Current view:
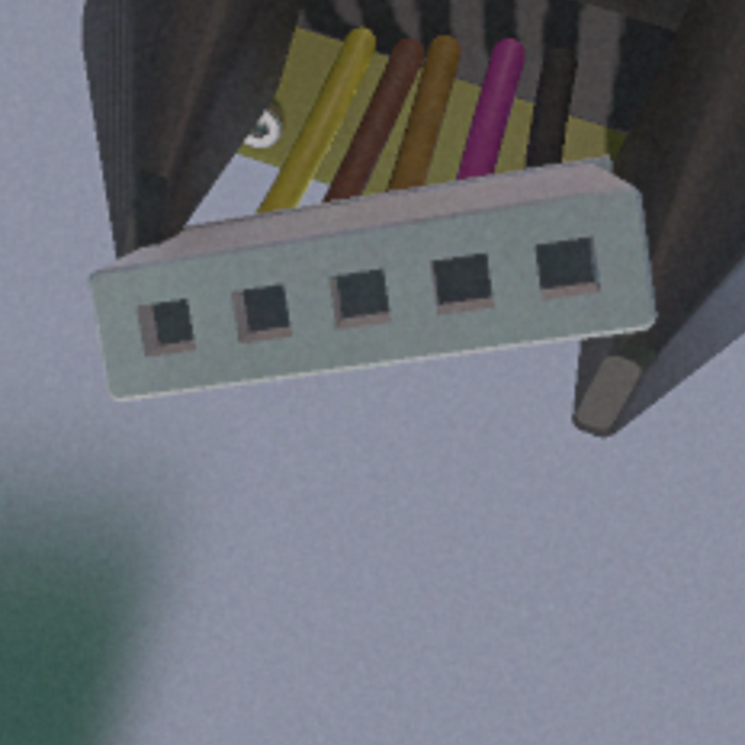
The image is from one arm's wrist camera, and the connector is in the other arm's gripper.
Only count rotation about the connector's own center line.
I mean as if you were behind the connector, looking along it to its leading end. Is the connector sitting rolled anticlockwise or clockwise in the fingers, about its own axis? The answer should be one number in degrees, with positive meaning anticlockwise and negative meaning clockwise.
-29

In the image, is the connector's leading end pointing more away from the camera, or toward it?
Toward
